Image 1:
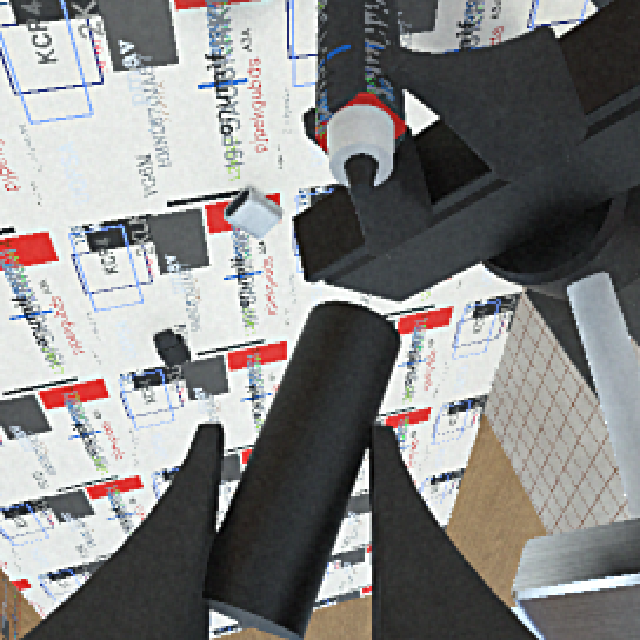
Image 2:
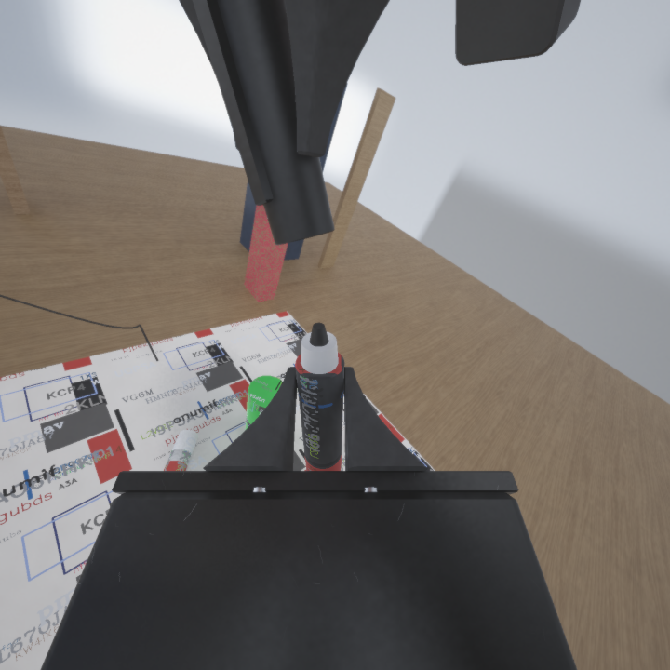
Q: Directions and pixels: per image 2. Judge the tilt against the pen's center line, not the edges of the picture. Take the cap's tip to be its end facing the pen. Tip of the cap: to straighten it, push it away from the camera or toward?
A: Away
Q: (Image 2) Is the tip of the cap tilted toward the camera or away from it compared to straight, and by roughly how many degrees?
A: Toward the camera, 14°
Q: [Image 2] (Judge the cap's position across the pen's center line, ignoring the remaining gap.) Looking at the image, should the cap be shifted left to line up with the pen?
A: No
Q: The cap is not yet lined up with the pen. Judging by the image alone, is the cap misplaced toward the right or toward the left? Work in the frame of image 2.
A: Toward the left
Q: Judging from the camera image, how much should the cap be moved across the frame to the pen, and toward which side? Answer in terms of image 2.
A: 3 mm toward the right
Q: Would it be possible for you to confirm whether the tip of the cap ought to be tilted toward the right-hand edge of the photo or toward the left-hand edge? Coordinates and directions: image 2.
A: It ought to be tilted toward the left-hand edge.
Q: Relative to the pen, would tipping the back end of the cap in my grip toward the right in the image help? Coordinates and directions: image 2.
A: Yes
